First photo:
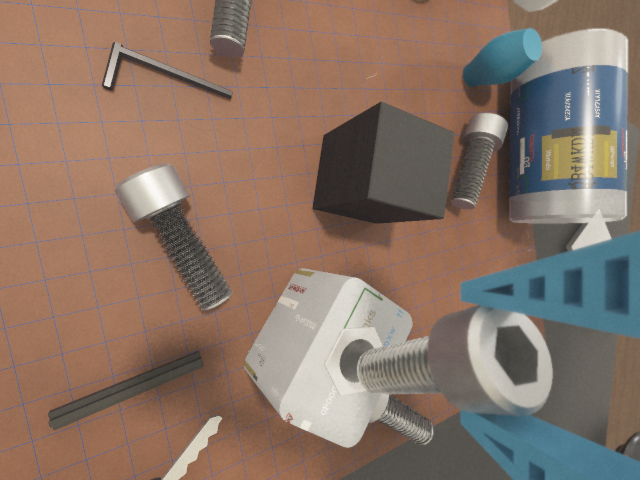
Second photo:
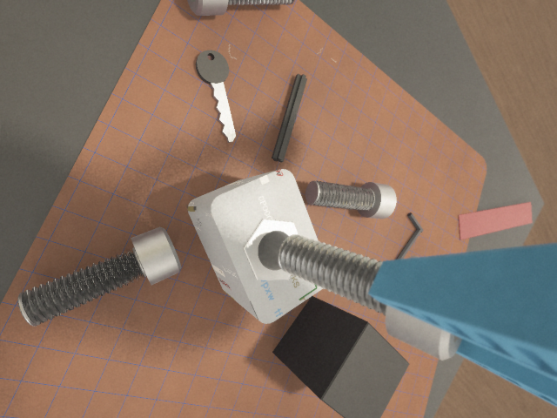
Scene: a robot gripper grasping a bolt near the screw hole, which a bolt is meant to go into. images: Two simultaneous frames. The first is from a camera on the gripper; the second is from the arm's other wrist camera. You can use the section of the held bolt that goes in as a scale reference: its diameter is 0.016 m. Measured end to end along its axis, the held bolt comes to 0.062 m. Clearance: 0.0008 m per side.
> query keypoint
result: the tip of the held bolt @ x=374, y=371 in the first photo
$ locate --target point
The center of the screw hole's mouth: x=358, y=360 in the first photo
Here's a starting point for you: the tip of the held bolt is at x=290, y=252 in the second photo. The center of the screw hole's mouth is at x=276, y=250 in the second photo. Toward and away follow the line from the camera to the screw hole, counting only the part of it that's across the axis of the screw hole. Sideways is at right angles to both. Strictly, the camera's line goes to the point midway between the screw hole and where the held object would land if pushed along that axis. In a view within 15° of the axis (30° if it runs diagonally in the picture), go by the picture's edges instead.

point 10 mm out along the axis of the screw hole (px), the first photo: x=372, y=368
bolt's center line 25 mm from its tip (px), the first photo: x=415, y=366
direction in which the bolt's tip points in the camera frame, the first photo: [-0.39, 0.38, 0.84]
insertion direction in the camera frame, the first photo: [-0.45, 0.00, 0.89]
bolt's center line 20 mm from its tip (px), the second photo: x=331, y=268
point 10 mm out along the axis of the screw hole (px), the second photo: x=287, y=253
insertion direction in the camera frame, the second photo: [-0.45, 0.00, 0.89]
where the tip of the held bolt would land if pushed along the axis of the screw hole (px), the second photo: x=277, y=248
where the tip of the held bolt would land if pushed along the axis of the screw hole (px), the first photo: x=356, y=361
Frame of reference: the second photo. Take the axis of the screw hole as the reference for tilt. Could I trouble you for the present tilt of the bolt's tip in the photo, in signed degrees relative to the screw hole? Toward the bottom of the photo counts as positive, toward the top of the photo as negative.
-4°
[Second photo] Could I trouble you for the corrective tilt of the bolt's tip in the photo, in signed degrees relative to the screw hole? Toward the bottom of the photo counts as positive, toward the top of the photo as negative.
+4°
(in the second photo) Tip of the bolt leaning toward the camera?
Yes
